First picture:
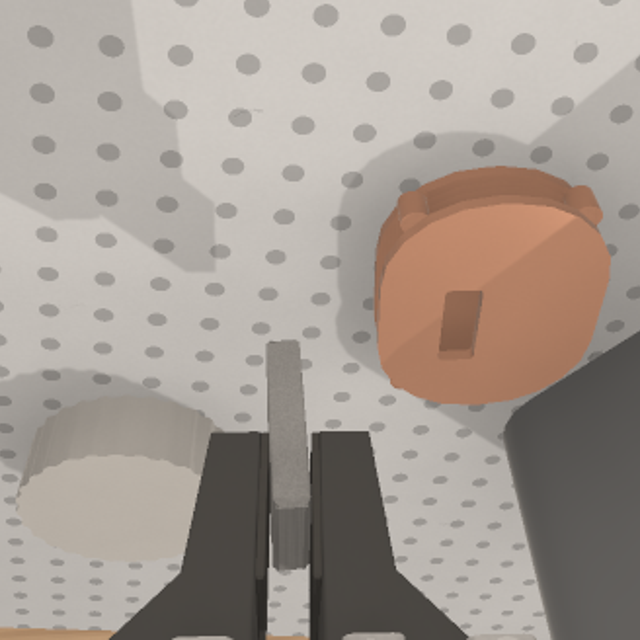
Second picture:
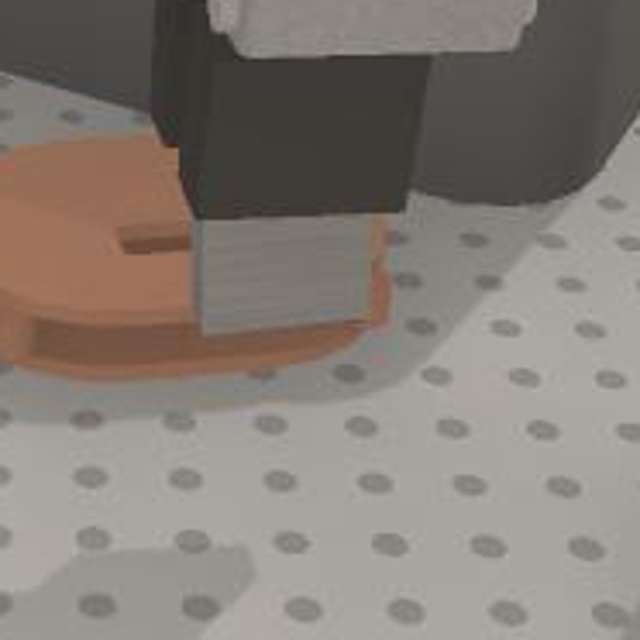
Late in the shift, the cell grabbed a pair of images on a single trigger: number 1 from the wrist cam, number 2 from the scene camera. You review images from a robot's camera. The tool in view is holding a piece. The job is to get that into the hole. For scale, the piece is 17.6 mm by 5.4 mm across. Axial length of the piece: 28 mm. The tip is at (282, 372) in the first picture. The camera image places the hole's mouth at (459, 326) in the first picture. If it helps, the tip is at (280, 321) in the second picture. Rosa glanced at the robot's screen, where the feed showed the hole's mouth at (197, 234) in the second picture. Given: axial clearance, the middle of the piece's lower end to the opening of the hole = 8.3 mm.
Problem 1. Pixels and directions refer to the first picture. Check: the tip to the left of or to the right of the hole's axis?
left
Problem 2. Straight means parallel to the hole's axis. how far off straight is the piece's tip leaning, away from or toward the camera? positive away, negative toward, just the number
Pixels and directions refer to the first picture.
+2°
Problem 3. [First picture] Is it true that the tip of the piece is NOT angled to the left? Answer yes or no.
no
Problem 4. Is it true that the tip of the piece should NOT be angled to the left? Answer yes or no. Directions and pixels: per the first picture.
yes
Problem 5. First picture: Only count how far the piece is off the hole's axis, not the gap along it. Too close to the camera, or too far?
Too close.
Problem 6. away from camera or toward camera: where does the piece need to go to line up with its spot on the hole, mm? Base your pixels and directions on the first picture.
away from camera, 3.2 mm
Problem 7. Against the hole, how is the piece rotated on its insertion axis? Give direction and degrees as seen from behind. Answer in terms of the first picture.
Clockwise 2°
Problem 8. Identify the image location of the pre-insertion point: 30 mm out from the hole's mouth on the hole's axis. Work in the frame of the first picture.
(496, 492)
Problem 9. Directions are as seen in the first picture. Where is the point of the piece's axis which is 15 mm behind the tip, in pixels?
(287, 454)
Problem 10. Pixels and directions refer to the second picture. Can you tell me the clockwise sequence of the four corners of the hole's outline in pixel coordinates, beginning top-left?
(112, 226), (266, 214), (282, 243), (125, 255)
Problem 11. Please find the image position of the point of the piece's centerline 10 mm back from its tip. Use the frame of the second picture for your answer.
(281, 234)
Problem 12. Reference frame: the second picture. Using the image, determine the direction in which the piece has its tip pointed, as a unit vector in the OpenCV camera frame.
[0.01, 0.95, 0.31]
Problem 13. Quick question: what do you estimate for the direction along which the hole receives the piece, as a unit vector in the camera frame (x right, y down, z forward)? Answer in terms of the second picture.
[-0.04, 0.94, 0.35]
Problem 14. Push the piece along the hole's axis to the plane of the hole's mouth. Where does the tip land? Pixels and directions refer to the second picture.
(274, 390)
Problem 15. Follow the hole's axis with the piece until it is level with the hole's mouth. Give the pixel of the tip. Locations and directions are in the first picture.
(283, 332)
